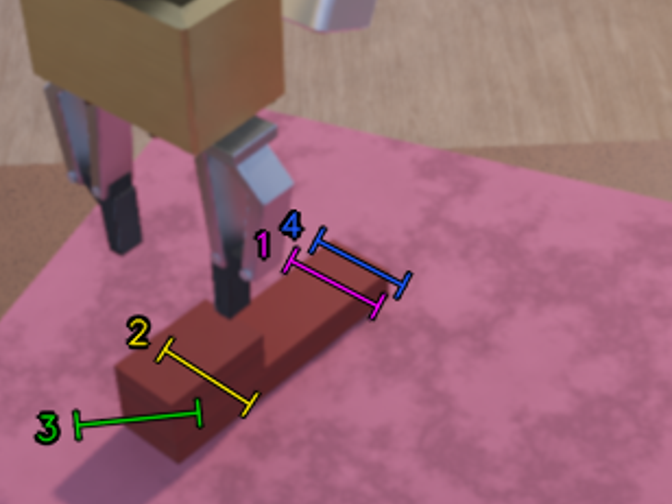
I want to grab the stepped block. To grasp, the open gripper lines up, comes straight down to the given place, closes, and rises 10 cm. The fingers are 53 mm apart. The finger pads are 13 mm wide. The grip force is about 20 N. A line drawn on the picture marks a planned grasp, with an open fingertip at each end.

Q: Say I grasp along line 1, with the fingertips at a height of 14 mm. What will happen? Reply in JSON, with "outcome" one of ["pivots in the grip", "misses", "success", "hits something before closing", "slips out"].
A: {"outcome": "success"}
